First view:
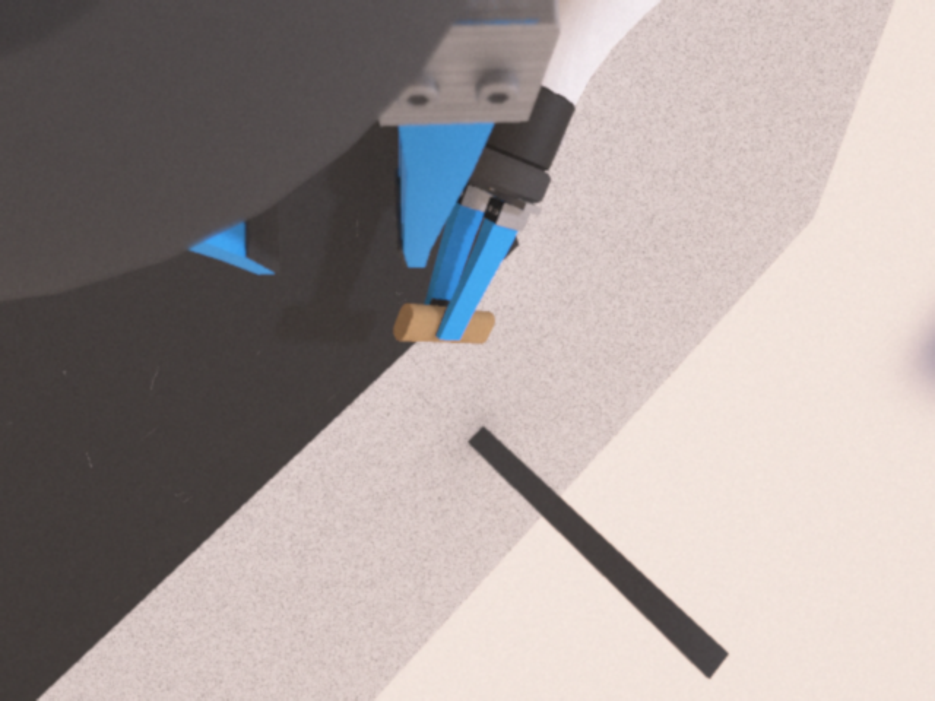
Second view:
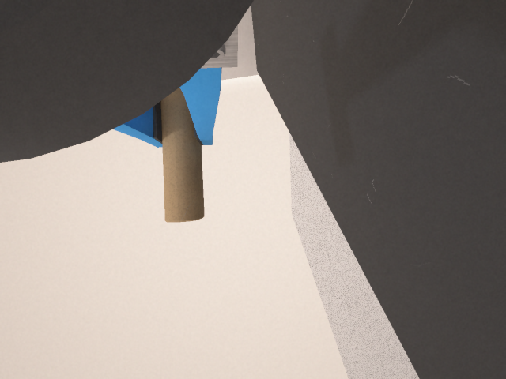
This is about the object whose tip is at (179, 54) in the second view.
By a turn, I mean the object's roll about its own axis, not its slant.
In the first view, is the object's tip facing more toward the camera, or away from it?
toward
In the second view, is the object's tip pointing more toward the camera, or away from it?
away
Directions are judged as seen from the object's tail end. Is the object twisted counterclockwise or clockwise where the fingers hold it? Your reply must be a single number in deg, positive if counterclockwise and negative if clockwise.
3
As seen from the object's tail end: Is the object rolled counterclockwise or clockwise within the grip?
counterclockwise
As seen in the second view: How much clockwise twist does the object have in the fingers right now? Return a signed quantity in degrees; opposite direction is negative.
-3
